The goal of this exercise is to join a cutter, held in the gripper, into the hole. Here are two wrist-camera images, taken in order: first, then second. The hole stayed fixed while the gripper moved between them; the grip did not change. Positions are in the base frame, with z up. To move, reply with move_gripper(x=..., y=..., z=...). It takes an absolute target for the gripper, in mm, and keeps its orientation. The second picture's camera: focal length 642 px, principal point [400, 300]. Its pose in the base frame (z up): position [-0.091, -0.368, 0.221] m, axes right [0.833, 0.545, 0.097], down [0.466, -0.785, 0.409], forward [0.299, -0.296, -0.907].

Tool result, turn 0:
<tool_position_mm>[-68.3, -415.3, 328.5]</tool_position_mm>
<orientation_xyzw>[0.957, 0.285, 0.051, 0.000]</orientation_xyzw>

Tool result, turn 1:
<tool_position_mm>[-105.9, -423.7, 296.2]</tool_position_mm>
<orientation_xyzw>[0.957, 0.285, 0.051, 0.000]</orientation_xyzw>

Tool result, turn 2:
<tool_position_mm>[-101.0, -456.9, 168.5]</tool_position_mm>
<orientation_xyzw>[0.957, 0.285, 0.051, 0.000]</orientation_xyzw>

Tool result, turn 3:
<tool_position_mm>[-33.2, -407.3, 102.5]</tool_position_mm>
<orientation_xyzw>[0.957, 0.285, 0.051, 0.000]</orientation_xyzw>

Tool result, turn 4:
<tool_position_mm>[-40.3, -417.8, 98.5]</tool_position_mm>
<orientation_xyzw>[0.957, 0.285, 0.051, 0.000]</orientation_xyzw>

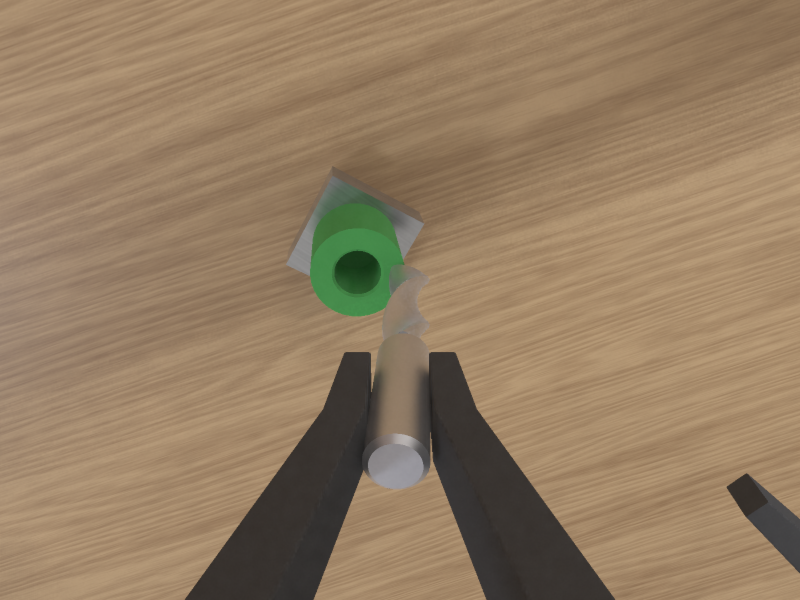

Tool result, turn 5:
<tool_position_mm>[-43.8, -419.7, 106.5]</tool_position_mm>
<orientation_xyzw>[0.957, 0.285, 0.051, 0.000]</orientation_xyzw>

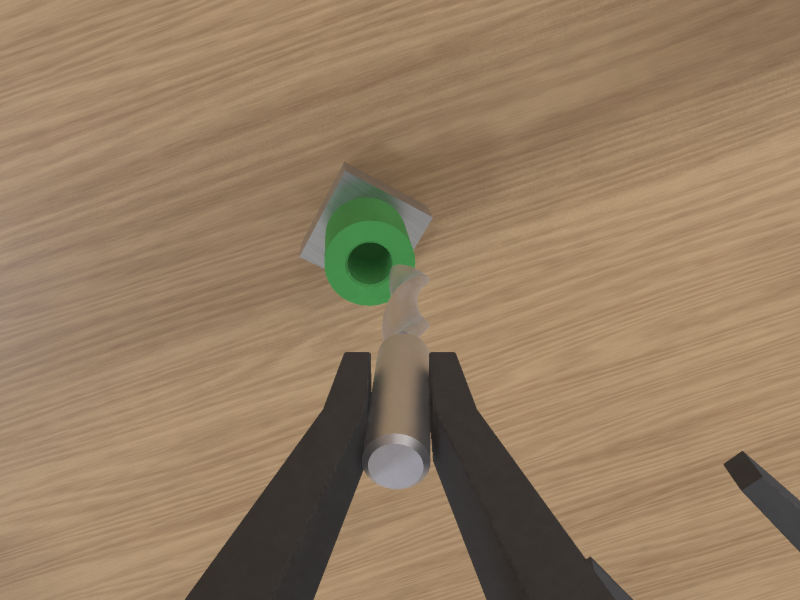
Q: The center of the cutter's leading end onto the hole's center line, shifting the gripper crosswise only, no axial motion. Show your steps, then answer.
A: Now at [-43.8, -419.7, 106.5]
Move by [-9.4, -5.8, 0.0]
x: -43.8 - 9.4 = -53.2
y: -419.7 - 5.8 = -425.5
z: 106.5 + 0.0 = 106.5
Answer: move_gripper(x=-53.2, y=-425.5, z=106.5)
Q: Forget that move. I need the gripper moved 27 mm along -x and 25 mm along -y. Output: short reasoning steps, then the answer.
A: Now at [-43.8, -419.7, 106.5]
Move by [-27.0, -25.0, 0.0]
x: -43.8 - 27.0 = -70.8
y: -419.7 - 25.0 = -444.7
z: 106.5 + 0.0 = 106.5
Answer: move_gripper(x=-70.8, y=-444.7, z=106.5)
